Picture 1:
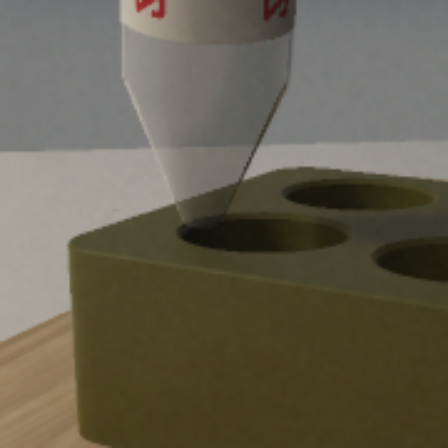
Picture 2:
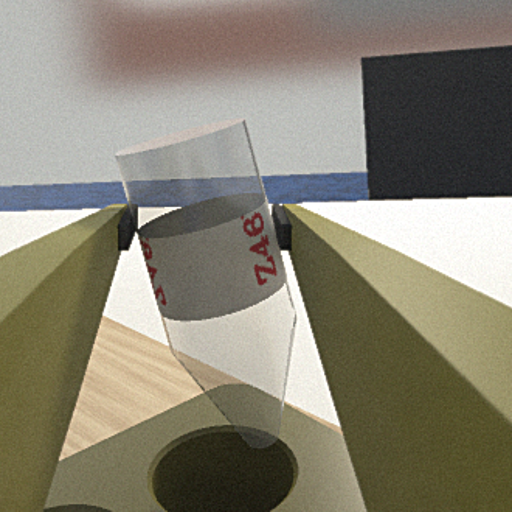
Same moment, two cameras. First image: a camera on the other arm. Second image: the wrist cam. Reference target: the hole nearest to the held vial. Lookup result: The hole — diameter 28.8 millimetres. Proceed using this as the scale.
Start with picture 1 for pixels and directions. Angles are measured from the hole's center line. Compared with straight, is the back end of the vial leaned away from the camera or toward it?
Toward the camera
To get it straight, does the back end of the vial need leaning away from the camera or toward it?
Away from the camera
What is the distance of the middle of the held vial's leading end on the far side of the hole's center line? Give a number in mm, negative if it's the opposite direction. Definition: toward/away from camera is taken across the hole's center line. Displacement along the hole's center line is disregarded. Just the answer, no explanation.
+5.3
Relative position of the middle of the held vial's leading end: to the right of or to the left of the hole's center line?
Left
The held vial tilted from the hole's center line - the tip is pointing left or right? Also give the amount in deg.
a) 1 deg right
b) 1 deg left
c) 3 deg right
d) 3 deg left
d
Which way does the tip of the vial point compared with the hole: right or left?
Left
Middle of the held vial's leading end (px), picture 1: [201, 219]
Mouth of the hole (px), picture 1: [264, 231]
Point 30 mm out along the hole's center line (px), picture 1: [266, 45]
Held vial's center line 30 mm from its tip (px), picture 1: [207, 43]
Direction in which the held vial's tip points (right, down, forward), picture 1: [-0.05, 0.79, 0.61]
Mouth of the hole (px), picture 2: [222, 469]
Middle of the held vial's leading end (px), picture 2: [263, 438]
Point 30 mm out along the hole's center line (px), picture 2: [210, 327]
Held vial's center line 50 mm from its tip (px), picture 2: [202, 216]
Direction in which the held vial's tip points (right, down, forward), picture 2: [0.26, 0.96, 0.09]
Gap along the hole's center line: 0.8 mm
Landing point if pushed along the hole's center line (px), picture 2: [263, 441]
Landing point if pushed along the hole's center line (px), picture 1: [201, 224]
